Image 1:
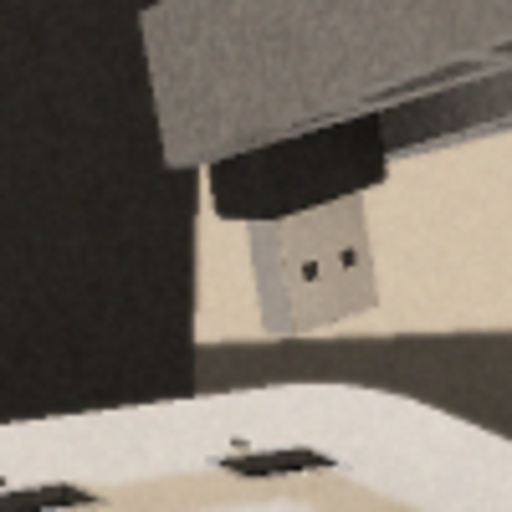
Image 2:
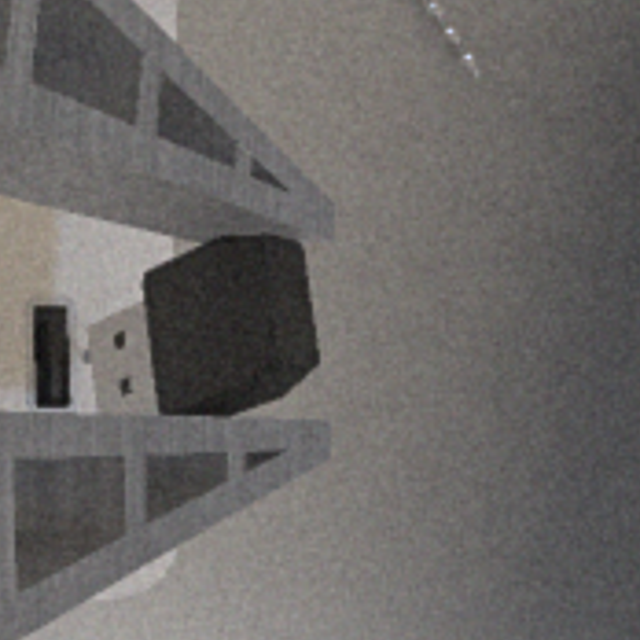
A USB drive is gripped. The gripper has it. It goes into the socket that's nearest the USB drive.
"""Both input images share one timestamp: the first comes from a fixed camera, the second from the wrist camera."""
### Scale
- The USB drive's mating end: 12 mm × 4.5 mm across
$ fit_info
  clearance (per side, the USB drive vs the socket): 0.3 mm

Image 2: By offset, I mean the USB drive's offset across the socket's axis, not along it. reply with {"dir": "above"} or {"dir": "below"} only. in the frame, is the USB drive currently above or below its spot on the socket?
{"dir": "below"}
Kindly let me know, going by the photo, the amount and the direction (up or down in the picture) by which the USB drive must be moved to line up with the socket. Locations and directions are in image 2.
Up, 4.2 mm
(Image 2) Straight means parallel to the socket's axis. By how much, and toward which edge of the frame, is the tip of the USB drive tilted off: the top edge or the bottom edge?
6° toward the bottom edge
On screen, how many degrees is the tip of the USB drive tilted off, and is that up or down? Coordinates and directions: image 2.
6°, down
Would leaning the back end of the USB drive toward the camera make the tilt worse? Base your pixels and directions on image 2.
No
